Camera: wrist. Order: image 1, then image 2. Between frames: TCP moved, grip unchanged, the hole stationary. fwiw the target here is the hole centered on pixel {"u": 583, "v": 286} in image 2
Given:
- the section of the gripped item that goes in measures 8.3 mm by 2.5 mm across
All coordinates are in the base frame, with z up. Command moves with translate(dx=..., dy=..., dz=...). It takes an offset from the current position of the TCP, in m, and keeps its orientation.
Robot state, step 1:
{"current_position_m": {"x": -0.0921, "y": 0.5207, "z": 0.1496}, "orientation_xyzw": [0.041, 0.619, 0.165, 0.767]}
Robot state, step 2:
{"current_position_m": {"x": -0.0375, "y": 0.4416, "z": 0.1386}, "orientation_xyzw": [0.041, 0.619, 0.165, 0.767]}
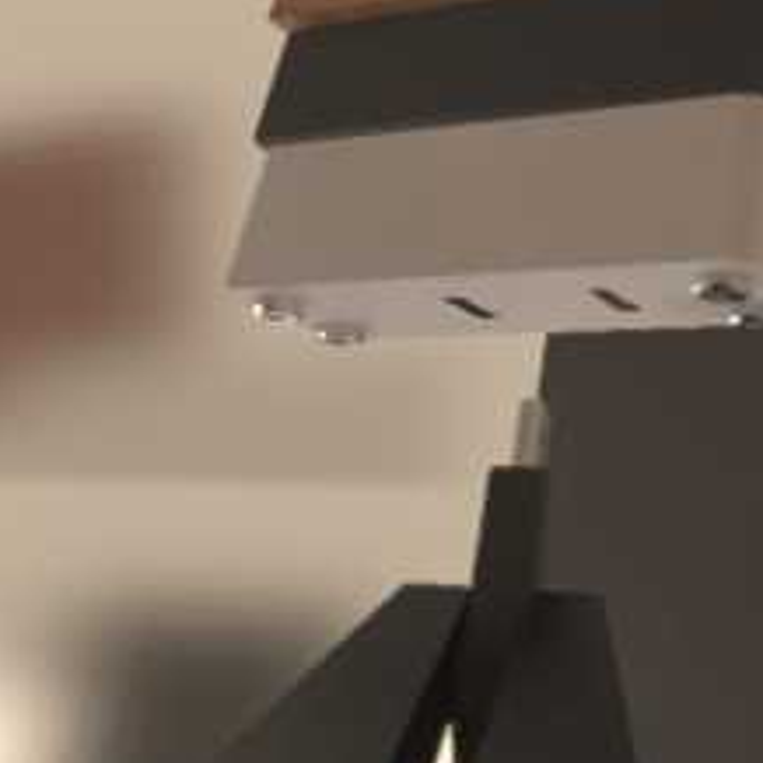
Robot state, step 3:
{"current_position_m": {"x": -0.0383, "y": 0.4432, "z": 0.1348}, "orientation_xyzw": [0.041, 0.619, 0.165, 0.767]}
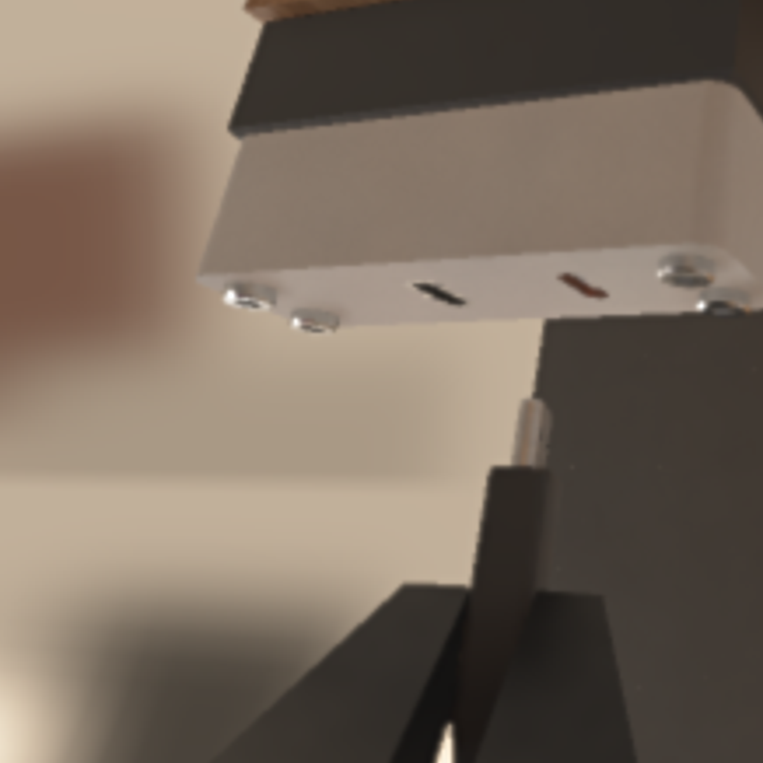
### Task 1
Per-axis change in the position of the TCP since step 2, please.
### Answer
{"x": -0.0008, "y": 0.0016, "z": -0.0038}
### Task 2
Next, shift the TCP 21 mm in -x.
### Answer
translate(dx=-0.0210, dy=0.0000, dz=0.0000)
